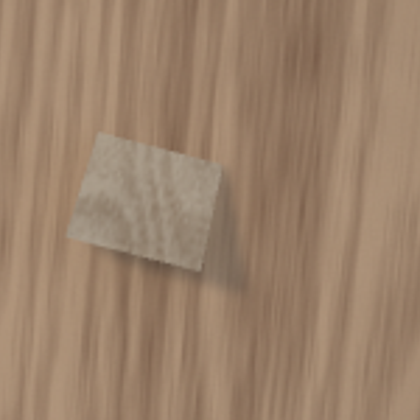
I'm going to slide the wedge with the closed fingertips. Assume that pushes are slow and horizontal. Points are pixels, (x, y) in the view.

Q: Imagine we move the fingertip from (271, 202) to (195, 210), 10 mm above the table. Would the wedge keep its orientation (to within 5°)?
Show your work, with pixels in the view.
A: In the view, it goes mostly left.
The center of mass is at (144, 213).
The push's line passes through the center of mass.
Pushing left, through the center of mass, slides it with almost no turn.
Answer: Yes
